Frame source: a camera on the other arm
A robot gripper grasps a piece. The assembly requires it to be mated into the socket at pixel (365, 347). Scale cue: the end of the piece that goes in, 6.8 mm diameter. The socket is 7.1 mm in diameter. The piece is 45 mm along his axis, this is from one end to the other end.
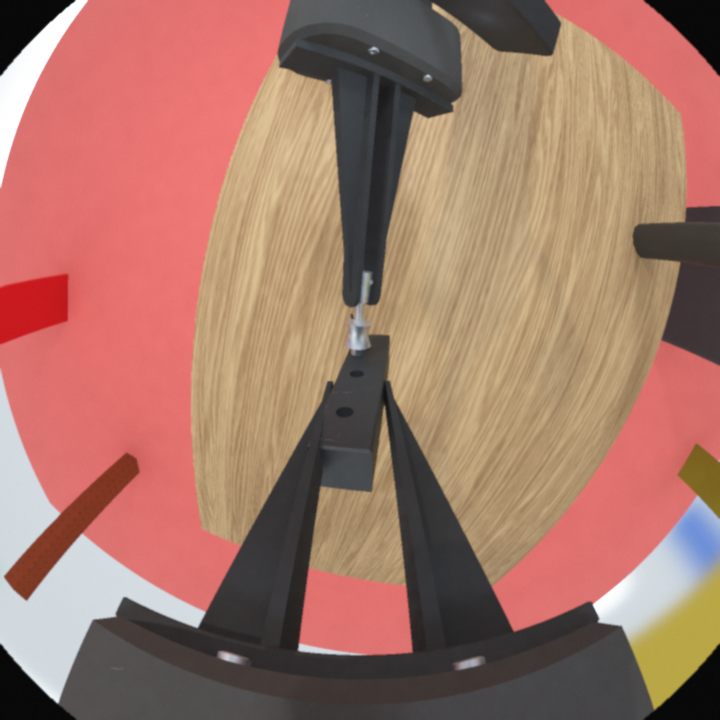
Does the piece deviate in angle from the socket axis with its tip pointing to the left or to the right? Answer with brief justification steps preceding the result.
Tip at (356, 353)
30 mm back along its center line: (360, 300)
If it were straight, that would be at (355, 301)
The difference has a component of 5.3 px to the right
At about 1.94 px/mm, that's 5.3 / 1.94 = 2.7 mm
Its back end leans asin(2.7 / 30) = 5° that way, so its tip points to the left
=> Left
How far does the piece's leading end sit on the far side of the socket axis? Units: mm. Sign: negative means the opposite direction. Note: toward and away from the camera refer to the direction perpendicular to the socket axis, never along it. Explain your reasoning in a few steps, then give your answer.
Tip at (356, 353), socket at (365, 347)
Gap along the axis ≈ 1.2 mm
Pushed straight in, it lands at (356, 355)
Its miss has a component of 8.0 px nearer to the camera
Scale that way ≈ 0.74 px/mm
Offset = 8.0 / 0.74 = 10.8 mm
=> -10.8
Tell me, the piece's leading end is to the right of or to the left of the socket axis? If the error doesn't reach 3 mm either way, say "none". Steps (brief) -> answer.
Tip at (356, 353), socket at (365, 347)
Gap along the axis ≈ 1.2 mm
Pushed straight in, it lands at (356, 355)
Its miss has a component of 8.4 px to the left
Scale that way ≈ 1.75 px/mm
Offset = 8.4 / 1.75 = 4.8 mm
=> Left
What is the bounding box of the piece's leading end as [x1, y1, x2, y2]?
[350, 351, 363, 356]
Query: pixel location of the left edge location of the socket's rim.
(359, 347)
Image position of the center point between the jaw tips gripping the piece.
(360, 305)
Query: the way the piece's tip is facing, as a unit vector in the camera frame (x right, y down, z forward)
[-0.07, 0.92, 0.40]
